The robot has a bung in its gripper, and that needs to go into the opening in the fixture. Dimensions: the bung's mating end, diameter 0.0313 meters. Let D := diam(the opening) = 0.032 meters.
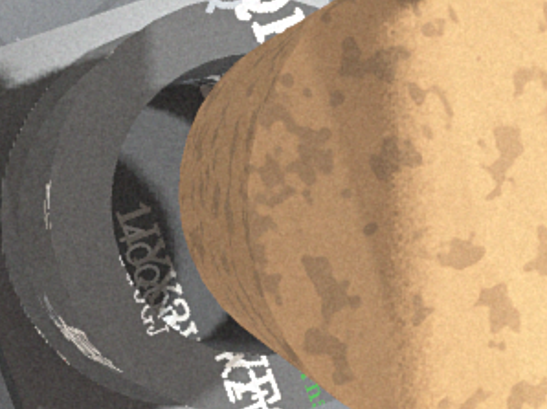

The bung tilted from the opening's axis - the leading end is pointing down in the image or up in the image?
up

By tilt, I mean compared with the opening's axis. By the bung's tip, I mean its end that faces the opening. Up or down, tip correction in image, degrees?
Down 3.7°

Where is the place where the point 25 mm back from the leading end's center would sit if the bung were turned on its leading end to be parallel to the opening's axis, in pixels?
[462, 173]

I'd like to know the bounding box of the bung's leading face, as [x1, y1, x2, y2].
[179, 24, 495, 358]

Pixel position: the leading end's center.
[343, 190]

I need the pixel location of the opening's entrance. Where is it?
[261, 202]

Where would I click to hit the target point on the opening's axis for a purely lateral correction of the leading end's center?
[343, 191]

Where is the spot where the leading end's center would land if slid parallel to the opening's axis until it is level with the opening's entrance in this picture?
[261, 202]

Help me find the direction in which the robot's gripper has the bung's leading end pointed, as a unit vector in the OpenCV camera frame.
[-0.29, 0.04, 0.96]
